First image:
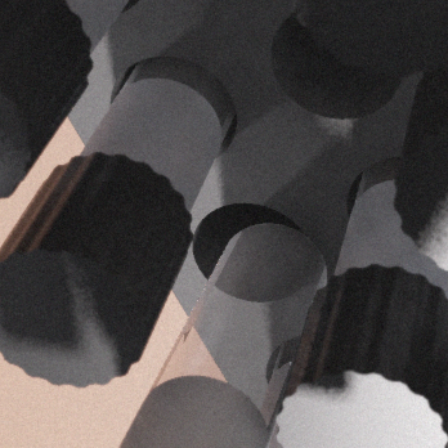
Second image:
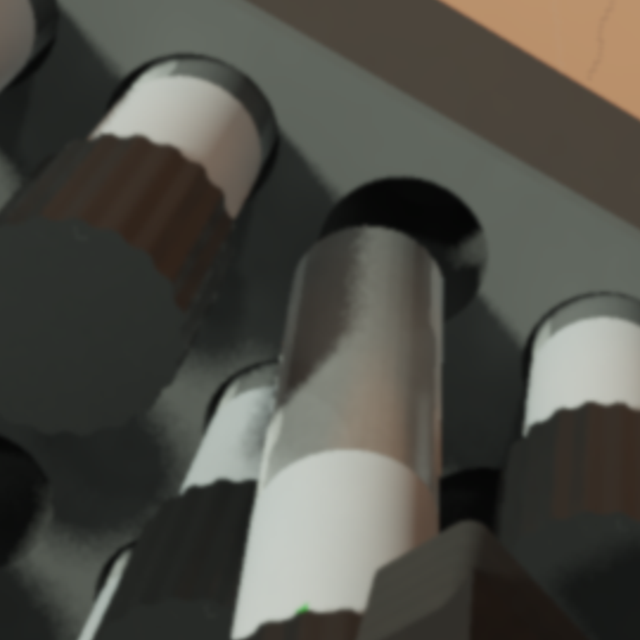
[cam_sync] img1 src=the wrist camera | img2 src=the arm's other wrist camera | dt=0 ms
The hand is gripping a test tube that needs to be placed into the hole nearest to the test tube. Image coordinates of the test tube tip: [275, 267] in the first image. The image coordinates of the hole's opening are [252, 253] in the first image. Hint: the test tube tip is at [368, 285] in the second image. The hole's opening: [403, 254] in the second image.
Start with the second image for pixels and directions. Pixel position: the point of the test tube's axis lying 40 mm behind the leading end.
[336, 625]
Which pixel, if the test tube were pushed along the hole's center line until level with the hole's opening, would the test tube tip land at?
[372, 274]
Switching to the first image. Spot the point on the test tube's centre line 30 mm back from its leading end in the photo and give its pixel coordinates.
[204, 429]
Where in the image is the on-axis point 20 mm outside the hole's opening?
[207, 373]
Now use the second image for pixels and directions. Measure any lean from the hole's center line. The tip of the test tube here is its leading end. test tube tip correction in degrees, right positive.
7
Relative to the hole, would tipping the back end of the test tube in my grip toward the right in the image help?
No
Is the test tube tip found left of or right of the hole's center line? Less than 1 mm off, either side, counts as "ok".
Left
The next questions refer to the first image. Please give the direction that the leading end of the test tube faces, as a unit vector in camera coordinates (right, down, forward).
[0.12, -0.35, 0.93]
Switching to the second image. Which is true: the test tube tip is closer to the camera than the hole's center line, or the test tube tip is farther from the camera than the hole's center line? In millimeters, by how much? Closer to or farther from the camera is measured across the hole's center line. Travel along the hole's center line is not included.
Farther, 3 mm
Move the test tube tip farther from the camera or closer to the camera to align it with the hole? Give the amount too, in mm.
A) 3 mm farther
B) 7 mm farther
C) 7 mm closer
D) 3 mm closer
D
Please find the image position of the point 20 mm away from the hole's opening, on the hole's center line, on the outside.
[370, 367]
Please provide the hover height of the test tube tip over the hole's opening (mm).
2 mm
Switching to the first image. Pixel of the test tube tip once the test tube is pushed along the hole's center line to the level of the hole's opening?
[279, 256]
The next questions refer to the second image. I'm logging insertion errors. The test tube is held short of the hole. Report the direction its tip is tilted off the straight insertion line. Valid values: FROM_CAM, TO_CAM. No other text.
TO_CAM
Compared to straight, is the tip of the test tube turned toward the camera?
Yes
